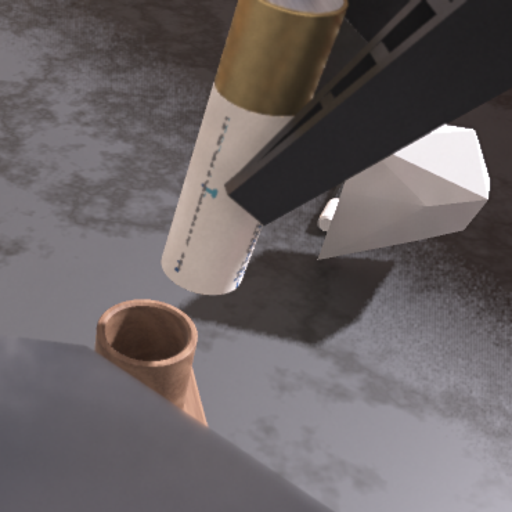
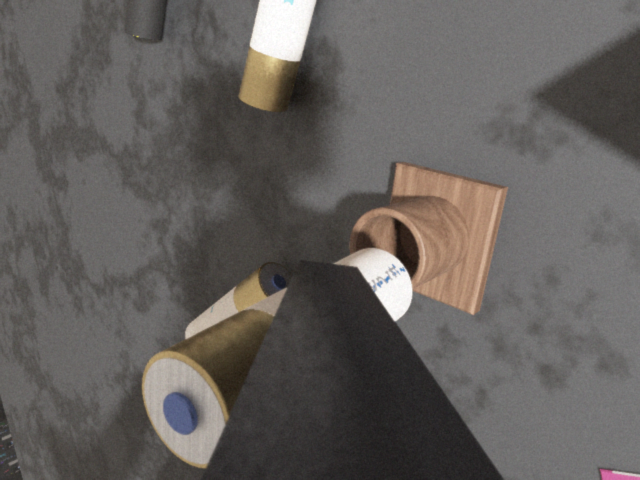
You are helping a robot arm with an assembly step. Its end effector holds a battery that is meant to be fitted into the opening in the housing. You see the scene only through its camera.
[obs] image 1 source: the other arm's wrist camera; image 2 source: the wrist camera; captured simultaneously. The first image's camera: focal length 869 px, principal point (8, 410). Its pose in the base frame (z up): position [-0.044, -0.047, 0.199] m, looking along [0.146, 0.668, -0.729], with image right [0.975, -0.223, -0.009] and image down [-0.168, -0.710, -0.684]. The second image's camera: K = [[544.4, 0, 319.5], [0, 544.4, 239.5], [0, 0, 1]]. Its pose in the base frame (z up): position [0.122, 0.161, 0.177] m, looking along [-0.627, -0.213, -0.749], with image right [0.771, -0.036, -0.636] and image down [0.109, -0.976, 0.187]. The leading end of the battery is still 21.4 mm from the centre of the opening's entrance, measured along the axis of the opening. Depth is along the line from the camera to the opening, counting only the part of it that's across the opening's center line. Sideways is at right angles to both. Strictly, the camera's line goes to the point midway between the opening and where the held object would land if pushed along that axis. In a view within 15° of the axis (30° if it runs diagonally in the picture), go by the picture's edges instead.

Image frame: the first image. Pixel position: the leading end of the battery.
(200, 269)

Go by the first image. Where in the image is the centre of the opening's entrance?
(146, 330)

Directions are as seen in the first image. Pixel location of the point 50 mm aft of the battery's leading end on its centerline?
(263, 86)

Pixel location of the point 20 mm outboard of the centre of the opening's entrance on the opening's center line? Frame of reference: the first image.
(155, 272)

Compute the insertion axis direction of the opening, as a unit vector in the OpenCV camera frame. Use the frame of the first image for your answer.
[0.01, 0.68, 0.73]

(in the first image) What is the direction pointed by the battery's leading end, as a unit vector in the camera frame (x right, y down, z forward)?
[-0.11, 0.67, 0.73]

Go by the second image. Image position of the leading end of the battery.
(376, 285)

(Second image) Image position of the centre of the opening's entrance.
(384, 252)

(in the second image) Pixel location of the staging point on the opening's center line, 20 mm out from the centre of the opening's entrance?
(346, 267)

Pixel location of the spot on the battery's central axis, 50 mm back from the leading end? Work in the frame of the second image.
(259, 361)

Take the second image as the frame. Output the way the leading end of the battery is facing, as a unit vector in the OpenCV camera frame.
[0.54, -0.23, 0.81]

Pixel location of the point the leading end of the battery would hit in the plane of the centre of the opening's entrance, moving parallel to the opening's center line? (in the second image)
(416, 267)

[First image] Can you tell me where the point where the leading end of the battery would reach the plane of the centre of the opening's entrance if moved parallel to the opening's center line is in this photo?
(189, 332)

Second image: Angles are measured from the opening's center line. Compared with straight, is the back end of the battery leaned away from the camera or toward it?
Toward the camera

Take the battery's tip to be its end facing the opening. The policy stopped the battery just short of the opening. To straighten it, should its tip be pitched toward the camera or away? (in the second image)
Its tip should be pitched toward the camera.

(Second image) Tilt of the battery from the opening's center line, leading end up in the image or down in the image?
Up

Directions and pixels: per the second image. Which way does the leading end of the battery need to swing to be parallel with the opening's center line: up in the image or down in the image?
Down

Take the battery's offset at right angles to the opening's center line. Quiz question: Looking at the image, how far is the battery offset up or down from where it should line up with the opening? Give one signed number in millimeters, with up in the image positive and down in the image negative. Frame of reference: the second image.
-8 mm

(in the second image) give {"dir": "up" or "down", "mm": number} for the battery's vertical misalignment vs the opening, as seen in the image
{"dir": "down", "mm": 8}

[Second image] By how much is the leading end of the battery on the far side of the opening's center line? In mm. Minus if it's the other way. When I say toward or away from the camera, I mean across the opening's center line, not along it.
-9
